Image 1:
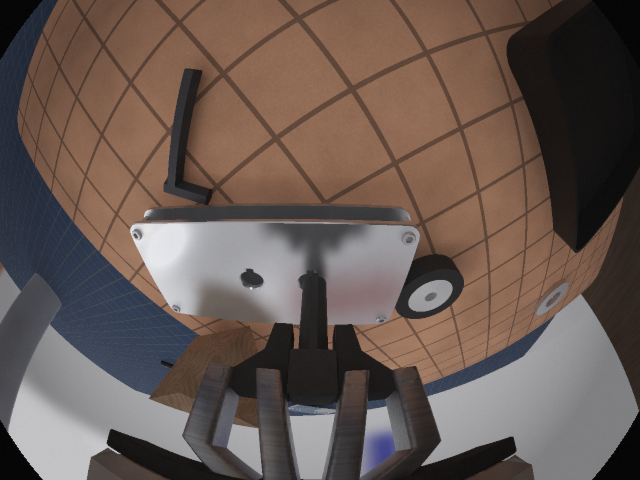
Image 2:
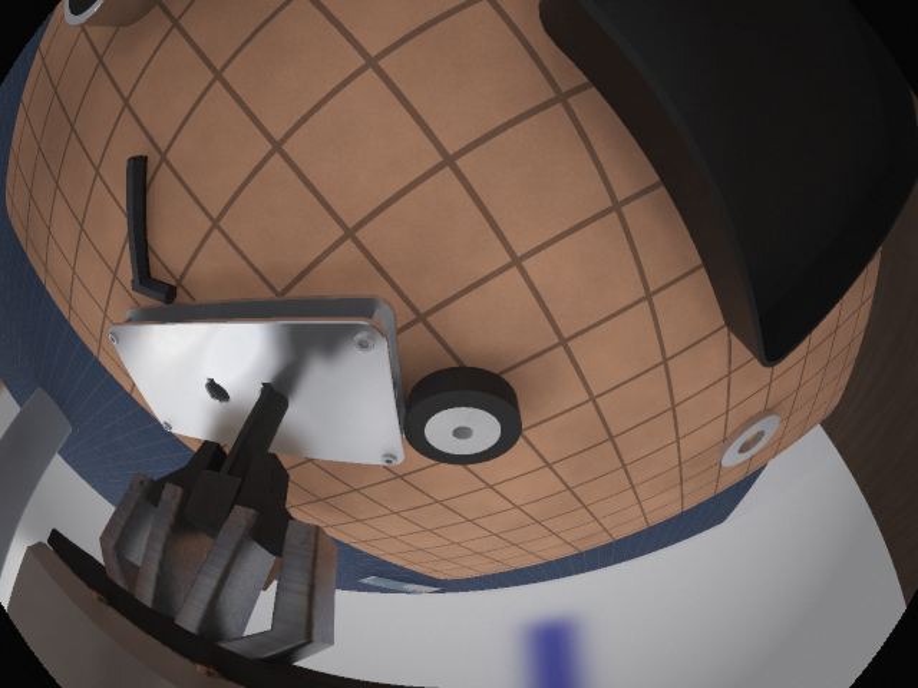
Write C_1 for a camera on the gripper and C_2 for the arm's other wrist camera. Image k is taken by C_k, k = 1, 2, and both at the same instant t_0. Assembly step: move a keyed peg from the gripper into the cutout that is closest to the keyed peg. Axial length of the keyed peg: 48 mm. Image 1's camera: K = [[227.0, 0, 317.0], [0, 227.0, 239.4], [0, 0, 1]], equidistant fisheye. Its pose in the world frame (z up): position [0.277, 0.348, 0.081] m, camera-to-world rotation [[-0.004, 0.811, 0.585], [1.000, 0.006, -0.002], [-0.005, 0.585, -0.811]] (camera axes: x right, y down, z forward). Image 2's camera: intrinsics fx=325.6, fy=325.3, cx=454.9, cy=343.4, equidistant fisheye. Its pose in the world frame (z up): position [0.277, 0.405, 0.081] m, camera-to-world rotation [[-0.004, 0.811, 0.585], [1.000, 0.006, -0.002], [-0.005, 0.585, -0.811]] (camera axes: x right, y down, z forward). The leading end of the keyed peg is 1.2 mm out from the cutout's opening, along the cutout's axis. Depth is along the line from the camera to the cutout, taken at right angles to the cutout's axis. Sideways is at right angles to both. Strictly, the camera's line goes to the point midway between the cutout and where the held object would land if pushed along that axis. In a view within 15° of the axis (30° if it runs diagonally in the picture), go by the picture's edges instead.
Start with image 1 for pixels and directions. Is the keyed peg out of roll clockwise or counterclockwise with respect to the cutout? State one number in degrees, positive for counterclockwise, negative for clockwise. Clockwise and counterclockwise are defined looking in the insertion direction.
0

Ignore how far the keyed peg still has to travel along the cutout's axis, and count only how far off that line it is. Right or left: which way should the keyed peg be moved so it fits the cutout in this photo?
left

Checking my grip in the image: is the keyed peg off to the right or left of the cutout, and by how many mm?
Right, 2 mm

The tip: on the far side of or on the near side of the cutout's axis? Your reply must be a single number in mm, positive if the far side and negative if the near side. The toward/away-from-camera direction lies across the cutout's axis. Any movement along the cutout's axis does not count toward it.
-1
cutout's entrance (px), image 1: [310, 282]
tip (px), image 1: [314, 283]
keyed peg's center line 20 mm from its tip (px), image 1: [313, 324]
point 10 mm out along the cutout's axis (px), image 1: [310, 301]
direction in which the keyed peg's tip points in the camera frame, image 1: [0.01, -0.59, 0.81]
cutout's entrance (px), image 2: [273, 398]
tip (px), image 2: [275, 400]
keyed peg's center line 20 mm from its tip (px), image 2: [251, 449]
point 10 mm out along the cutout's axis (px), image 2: [261, 421]
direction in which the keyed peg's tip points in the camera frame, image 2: [0.01, -0.59, 0.81]
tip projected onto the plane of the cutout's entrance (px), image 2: [276, 397]
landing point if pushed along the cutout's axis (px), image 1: [314, 281]

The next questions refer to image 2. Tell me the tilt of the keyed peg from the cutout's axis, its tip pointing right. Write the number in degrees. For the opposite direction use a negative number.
0
